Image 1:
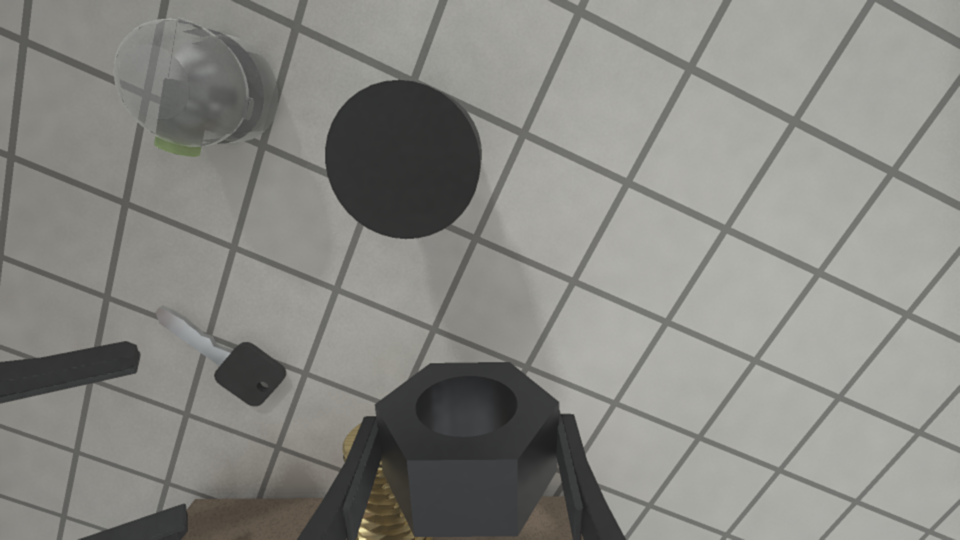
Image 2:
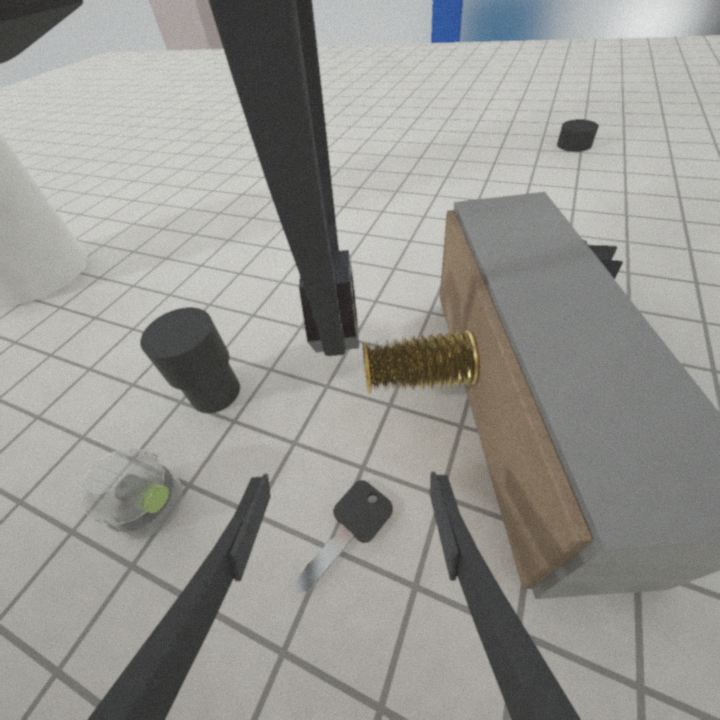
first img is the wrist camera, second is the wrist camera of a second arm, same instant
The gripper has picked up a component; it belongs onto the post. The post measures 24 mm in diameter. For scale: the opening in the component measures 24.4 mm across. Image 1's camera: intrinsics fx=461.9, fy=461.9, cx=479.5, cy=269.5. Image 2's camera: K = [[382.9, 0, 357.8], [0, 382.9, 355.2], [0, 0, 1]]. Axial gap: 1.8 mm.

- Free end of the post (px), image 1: [383, 437]
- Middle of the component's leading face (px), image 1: [469, 472]
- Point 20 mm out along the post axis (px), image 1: [376, 377]
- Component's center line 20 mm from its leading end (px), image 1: [466, 404]
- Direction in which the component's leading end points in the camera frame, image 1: [0.03, 0.95, 0.32]
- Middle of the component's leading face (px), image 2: [354, 301]
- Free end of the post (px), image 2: [364, 367]
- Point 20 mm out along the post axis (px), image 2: [318, 372]
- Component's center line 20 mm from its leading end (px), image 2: [309, 305]
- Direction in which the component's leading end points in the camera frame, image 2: [0.99, -0.10, -0.04]
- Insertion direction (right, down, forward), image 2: [0.99, -0.10, -0.04]
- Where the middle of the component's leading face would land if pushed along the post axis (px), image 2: [358, 300]
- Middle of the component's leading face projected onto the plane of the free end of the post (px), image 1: [469, 477]

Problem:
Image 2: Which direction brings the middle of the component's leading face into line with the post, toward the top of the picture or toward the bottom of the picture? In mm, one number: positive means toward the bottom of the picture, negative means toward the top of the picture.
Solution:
29

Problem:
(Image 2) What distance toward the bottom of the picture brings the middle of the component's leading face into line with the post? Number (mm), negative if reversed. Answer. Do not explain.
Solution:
29

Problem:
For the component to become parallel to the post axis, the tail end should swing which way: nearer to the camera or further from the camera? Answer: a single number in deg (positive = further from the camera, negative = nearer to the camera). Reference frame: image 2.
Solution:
0

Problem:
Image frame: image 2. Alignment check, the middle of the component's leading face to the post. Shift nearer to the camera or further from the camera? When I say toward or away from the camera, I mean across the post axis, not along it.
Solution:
Nearer

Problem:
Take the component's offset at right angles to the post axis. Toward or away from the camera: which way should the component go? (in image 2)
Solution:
Toward the camera

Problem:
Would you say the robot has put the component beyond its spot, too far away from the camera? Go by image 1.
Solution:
No

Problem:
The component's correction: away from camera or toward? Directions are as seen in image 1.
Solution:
Away from the camera.
